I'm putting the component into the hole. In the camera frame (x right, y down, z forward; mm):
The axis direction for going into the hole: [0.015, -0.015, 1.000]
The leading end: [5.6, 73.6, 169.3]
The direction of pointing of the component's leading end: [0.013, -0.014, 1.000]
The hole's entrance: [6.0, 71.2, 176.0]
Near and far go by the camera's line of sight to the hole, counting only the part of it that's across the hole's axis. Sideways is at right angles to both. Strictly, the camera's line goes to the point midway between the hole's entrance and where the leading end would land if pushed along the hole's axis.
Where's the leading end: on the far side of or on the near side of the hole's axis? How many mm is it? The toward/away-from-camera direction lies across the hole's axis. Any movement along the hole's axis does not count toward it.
2.4 mm to the far side
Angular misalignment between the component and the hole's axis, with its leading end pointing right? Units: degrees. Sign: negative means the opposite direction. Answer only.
0
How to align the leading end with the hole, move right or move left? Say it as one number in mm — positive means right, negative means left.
0.4
